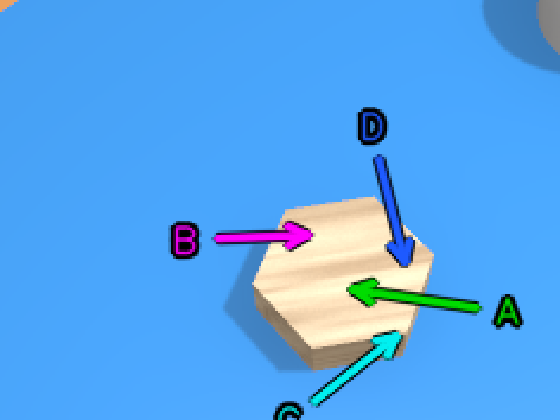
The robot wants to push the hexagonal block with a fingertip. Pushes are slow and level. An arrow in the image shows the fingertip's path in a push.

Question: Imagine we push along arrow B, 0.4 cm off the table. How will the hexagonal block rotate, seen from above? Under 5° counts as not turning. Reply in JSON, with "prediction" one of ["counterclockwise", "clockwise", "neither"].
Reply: {"prediction": "clockwise"}
